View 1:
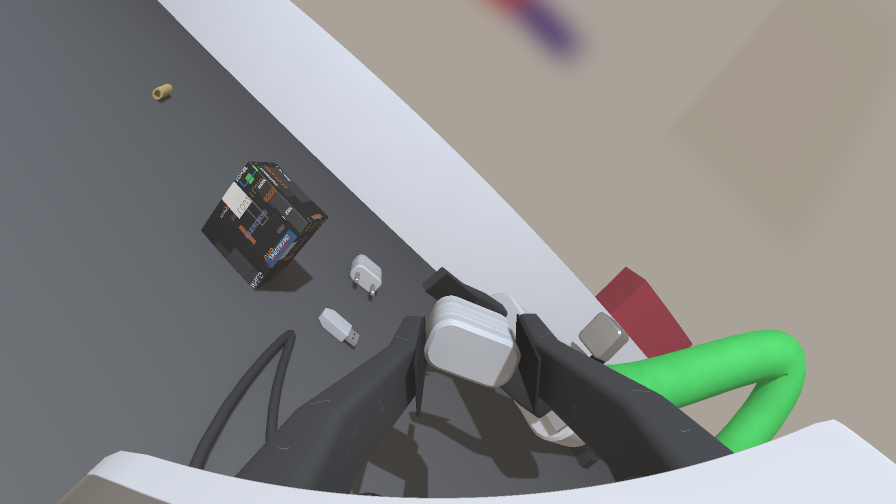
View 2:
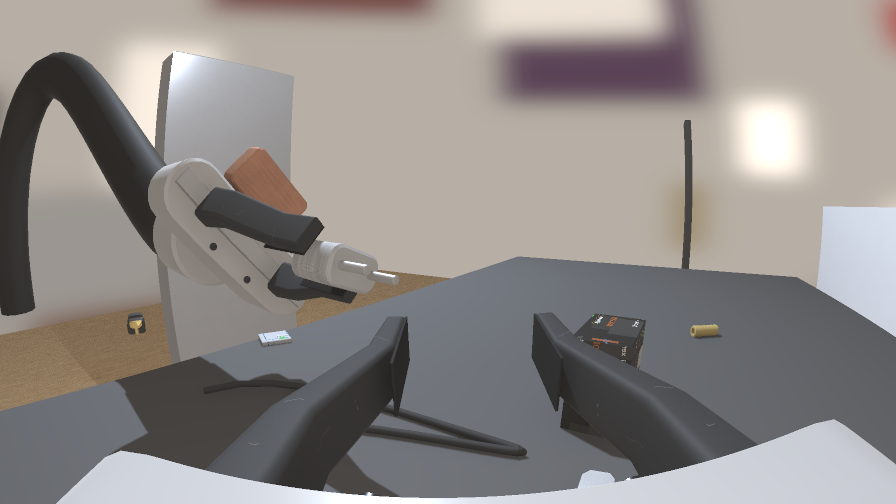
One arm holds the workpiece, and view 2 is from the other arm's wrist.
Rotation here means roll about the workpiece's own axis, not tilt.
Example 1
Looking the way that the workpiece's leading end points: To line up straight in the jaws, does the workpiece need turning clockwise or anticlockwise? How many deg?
24° anticlockwise
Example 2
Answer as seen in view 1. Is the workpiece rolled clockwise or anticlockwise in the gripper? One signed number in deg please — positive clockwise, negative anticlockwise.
24
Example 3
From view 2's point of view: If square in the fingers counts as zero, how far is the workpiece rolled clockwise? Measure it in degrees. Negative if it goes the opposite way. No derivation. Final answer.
-24
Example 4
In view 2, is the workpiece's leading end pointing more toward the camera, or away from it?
Toward
